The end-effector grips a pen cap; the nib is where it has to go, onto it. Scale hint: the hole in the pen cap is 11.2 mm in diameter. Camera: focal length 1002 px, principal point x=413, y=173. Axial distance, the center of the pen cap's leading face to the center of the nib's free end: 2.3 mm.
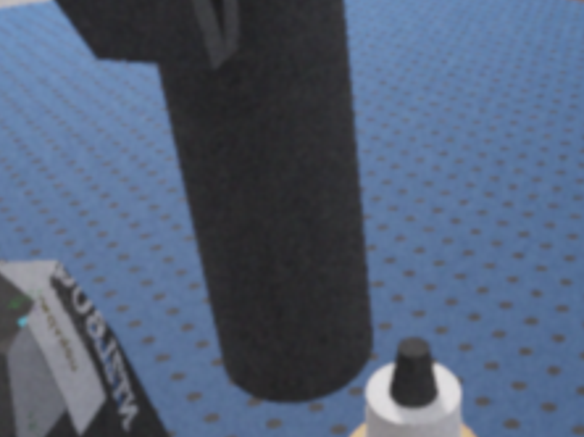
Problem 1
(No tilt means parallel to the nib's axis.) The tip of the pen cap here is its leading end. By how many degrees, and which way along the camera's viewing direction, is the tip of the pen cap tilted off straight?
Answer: 7° away from the camera

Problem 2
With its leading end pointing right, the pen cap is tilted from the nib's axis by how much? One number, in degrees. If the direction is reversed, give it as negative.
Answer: +3

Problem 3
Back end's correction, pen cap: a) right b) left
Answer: a

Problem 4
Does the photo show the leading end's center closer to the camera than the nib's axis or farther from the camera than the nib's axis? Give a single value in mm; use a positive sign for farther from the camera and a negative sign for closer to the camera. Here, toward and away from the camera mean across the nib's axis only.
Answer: -2

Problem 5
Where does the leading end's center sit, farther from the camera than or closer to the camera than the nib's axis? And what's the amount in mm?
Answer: closer, 2 mm
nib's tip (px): x=413, y=346
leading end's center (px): x=298, y=346
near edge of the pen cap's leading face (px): x=296, y=406
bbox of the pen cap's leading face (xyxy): [222, 293, 373, 406]
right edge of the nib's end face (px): x=429, y=345
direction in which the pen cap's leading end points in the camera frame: [0.04, 0.79, 0.61]
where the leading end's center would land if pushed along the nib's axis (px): x=299, y=364
